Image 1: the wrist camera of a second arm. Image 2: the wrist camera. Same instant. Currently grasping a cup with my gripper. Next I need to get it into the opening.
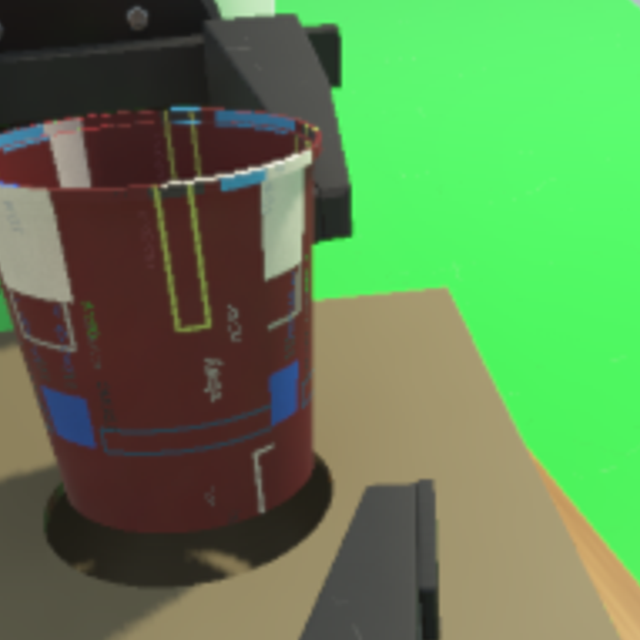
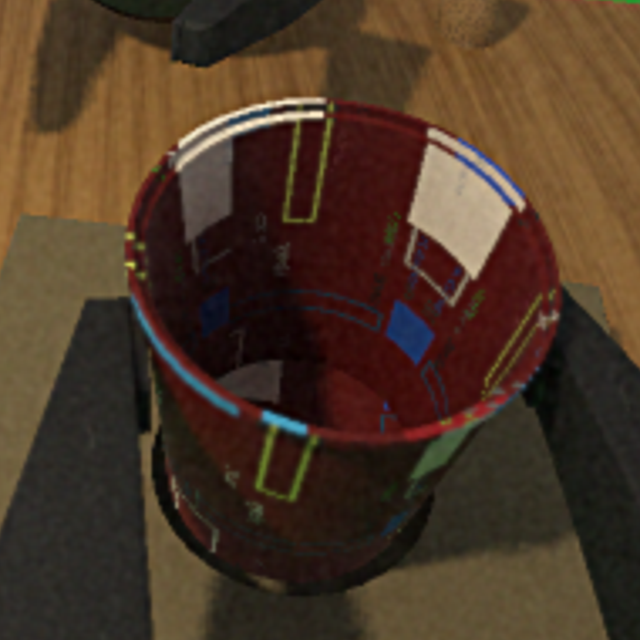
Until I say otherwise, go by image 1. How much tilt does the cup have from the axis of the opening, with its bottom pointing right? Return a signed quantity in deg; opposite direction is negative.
-1

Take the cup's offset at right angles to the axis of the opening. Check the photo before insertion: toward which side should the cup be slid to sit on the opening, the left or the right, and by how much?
The left, 1.2 mm

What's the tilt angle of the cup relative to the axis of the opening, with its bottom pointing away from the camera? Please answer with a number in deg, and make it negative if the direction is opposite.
-5

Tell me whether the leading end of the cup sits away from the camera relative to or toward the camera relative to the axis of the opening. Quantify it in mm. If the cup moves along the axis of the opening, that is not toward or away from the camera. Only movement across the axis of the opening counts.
Away, 2.8 mm

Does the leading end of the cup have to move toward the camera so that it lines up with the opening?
Yes
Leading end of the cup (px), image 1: (192, 469)
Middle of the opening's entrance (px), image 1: (190, 496)
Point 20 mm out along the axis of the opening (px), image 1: (176, 413)
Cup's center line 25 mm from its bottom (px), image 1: (174, 357)
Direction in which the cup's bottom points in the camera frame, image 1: [0.02, 0.87, 0.49]
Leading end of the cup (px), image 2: (293, 463)
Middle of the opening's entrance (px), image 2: (295, 464)
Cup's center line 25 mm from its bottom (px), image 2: (311, 397)
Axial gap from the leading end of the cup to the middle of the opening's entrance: 4.7 mm
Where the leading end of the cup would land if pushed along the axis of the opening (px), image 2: (290, 476)
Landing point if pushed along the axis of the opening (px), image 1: (195, 488)
